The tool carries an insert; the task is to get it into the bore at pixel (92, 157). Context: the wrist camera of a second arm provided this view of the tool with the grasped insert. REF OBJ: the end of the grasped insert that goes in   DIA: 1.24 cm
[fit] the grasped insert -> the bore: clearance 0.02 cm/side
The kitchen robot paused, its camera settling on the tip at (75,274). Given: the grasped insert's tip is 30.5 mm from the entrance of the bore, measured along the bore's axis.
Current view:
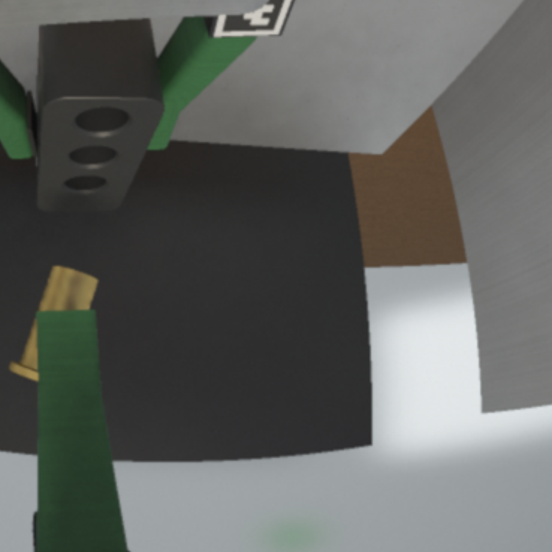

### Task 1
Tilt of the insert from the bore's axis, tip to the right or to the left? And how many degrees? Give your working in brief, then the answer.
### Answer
Tip at (75,274)
10 mm back along its center line: (63,309)
If it were straight, that would be at (77,311)
The difference has a component of 13.6 px to the left
At about 3.88 px/mm, that's 13.6 / 3.88 = 3.5 mm
Its tail end leans asin(3.5 / 10) = 20° that way, so its tip points to the right
Final answer: right, 20°

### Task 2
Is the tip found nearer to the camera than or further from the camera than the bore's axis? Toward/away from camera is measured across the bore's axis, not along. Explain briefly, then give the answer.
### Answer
Tip at (75,274), bore at (92,157)
Gap along the axis ≈ 30.5 mm
Pushed straight in, it lands at (70,169)
Its miss has a component of 10.0 px further from the camera
Scale that way ≈ 1.5 px/mm
Offset = 10.0 / 1.5 = 6.7 mm
Final answer: further

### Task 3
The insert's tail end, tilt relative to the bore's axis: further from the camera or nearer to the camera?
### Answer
further

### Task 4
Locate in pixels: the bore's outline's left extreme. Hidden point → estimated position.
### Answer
(69,159)

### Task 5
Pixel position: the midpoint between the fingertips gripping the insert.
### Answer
(63,323)

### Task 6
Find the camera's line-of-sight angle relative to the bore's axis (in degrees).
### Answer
65°

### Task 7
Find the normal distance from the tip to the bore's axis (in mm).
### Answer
9.2 mm
